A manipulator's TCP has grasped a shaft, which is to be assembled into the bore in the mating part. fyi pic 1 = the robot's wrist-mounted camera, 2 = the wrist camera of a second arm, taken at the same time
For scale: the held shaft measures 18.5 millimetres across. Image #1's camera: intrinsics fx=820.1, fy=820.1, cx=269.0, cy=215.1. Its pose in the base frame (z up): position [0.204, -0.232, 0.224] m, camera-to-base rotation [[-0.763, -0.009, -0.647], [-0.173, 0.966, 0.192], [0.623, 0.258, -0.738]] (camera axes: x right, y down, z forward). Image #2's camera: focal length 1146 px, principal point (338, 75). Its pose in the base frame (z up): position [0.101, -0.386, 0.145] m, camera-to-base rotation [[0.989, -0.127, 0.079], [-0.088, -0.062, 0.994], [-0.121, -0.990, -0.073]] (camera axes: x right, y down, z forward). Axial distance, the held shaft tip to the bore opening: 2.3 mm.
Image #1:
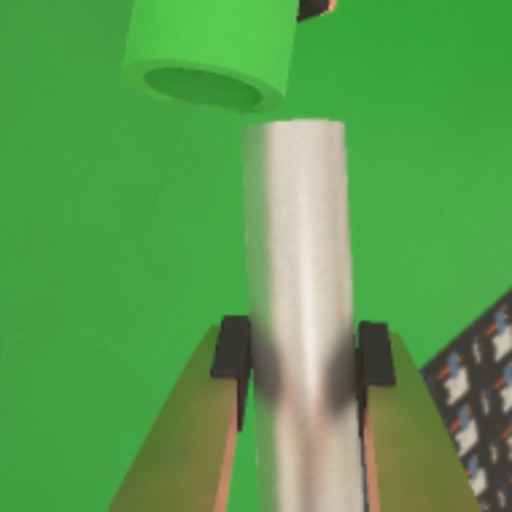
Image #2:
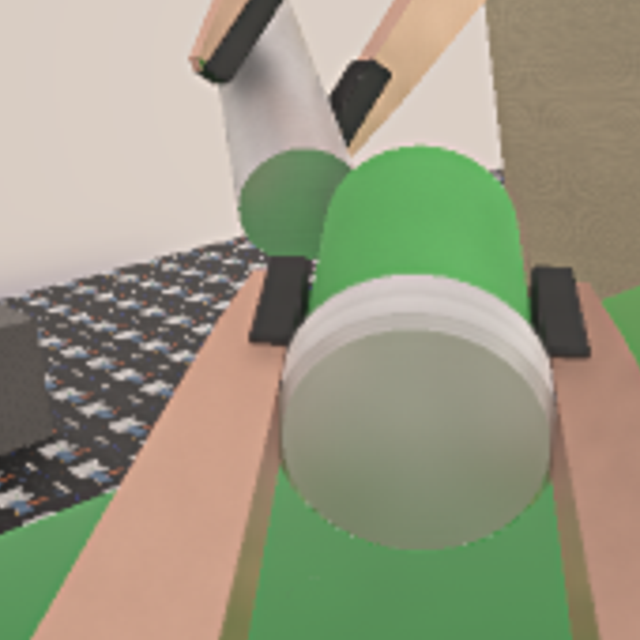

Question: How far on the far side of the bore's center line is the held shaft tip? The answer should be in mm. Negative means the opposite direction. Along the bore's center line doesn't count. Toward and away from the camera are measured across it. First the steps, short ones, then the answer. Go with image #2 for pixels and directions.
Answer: Image #2: tip at (301, 205), bore at (420, 233)
Image #1: tip at (292, 127), bore at (203, 89)
Let g be the gap along the axis, d the offset away from image #2's camera, and s the offset to the right in image #2
s ≈ -17.7 mm
In image #2 it looks 3.4 mm out along the axis: 0.47 g - 0.88 d - 0.1 s = 3.4
In image #1 it looks 3.9 mm out along the axis: 0.96 g + 0.26 d - 0.1 s = 3.9
Solving: g = 2.4 mm, d = -0.6 mm
Answer: -0.6
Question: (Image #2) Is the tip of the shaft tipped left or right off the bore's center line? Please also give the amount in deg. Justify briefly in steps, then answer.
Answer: Tip at (301, 205)
50 mm back along its center line: (268, 82)
If it were straight, that would be at (330, 84)
The difference has a component of 61.8 px left
At about 5.34 px/mm, that's 61.8 / 5.34 = 11.6 mm
Its back end leans asin(11.6 / 50) = 13° that way, so its tip points right
Answer: right, 13°
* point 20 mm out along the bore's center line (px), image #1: (184, 204)
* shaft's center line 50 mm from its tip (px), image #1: (306, 408)
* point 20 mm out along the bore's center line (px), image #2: (422, 174)
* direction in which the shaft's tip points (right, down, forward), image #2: [0.15, 0.36, -0.92]
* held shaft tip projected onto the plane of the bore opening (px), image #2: (299, 213)
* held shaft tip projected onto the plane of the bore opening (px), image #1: (294, 115)
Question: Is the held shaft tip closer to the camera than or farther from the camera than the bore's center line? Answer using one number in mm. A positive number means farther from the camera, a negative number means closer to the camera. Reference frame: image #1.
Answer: +7.0
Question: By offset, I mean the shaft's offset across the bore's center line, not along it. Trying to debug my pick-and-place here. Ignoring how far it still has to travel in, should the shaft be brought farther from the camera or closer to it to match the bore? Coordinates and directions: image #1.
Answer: Closer
